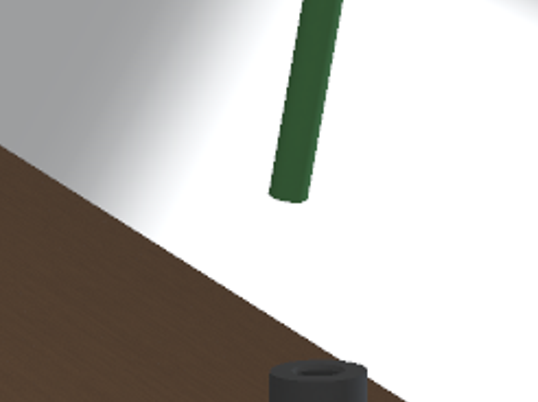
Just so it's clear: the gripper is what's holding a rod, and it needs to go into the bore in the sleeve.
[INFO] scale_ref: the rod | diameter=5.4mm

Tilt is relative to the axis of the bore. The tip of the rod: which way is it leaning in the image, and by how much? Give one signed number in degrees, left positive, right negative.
8°

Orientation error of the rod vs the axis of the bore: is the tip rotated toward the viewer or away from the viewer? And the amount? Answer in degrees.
away, 14°
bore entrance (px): (318, 370)
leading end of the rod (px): (288, 196)
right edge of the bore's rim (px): (340, 369)
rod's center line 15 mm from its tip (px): (307, 89)
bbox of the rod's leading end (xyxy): [268, 189, 307, 202]
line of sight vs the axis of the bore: 78°
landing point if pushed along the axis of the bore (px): (282, 365)
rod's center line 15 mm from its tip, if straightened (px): (291, 85)
